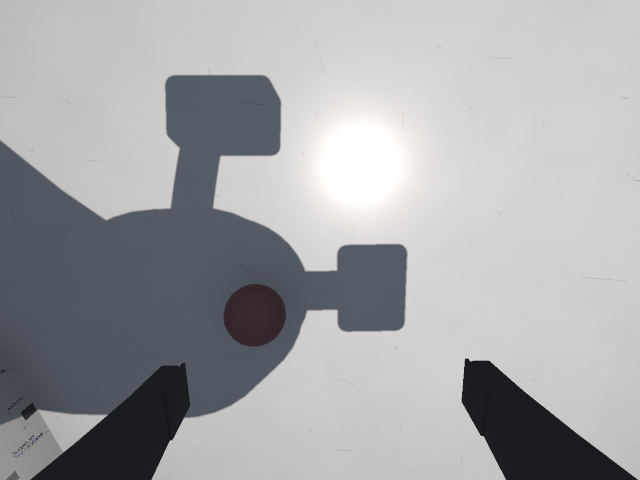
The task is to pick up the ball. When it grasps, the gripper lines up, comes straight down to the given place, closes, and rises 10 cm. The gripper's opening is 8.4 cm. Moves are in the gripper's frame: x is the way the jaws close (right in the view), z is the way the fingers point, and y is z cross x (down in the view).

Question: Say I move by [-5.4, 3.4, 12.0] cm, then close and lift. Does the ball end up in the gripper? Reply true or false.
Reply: true

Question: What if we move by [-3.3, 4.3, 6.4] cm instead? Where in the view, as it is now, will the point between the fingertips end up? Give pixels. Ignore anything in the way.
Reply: [260, 380]

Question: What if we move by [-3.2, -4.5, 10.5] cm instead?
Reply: [264, 197]

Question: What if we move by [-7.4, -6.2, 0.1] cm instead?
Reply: [49, 182]

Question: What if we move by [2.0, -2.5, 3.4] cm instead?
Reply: [375, 269]

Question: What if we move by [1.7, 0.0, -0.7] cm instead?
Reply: [383, 396]

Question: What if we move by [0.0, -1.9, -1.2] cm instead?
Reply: [324, 345]
